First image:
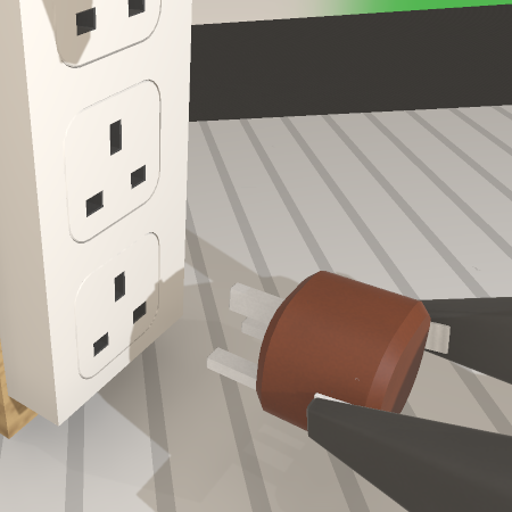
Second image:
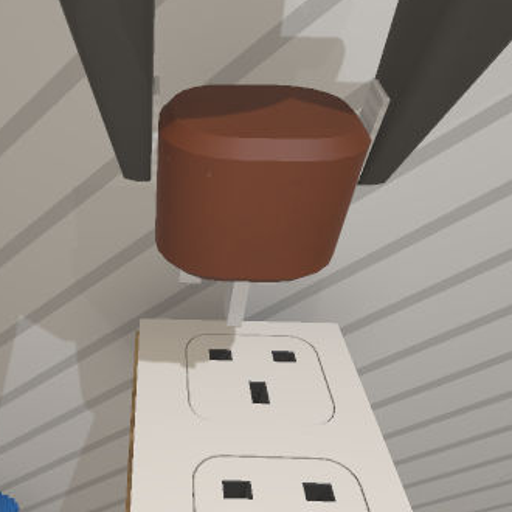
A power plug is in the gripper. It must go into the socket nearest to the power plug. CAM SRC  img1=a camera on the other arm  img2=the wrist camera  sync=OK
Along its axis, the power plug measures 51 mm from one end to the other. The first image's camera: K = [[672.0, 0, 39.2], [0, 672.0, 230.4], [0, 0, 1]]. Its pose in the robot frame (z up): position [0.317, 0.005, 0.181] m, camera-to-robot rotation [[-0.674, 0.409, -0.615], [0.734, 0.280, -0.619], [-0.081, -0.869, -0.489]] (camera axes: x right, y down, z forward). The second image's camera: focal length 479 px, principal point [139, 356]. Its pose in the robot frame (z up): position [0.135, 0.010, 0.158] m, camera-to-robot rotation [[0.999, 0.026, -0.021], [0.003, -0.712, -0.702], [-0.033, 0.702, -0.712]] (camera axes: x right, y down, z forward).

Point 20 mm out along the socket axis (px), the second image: [267, 330]
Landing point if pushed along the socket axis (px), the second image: [216, 379]
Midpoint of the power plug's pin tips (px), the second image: [229, 300]
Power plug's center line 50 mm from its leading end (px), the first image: [399, 381]
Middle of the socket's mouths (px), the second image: [255, 375]
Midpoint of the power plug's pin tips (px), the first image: [230, 315]
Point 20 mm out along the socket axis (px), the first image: [171, 327]
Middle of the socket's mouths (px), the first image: [120, 305]
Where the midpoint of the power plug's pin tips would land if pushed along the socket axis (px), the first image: [143, 281]
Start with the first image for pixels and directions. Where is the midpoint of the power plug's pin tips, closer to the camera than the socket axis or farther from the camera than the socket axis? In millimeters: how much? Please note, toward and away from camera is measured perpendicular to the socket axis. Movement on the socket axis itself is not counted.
Farther, 8.7 mm
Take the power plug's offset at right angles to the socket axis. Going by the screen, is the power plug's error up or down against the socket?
The error is up on the screen.
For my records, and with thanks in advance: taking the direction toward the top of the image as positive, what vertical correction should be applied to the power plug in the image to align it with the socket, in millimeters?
-10.5 mm
